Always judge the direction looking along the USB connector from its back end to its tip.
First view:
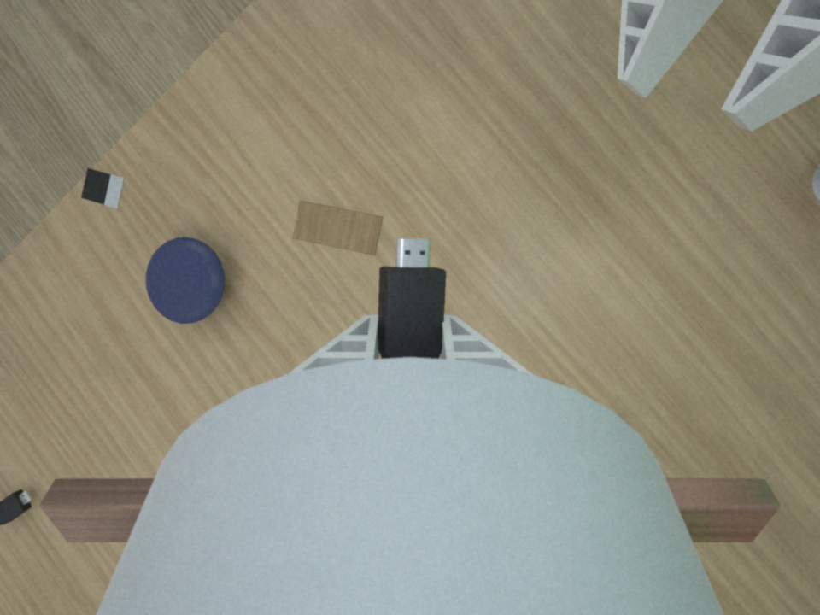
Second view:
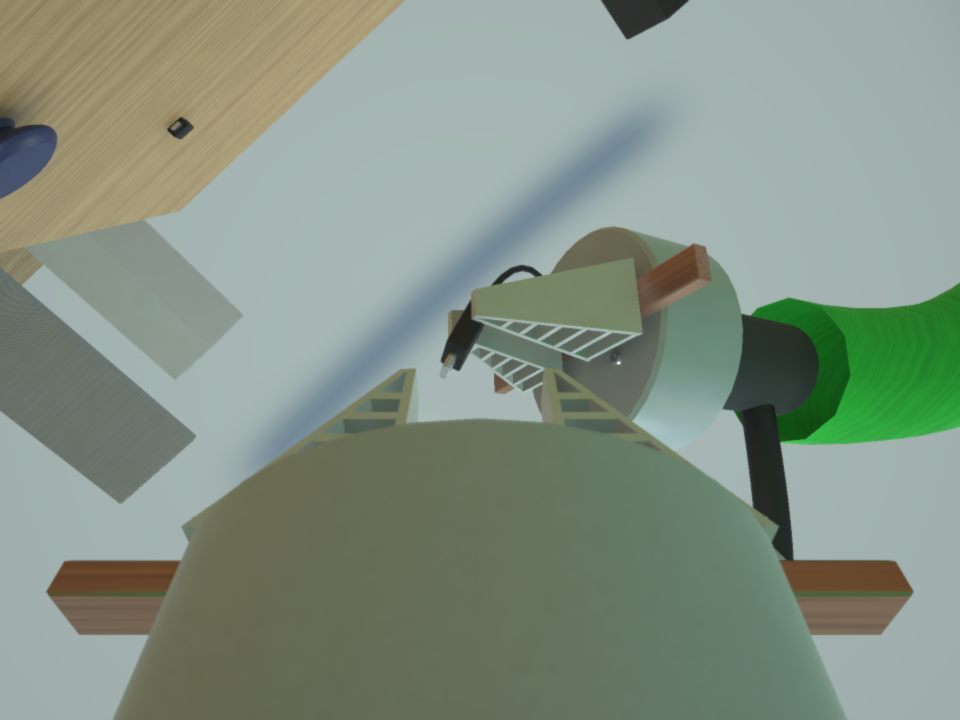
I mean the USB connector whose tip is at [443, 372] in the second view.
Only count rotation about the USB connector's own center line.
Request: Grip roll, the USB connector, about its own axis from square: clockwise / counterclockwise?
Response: clockwise
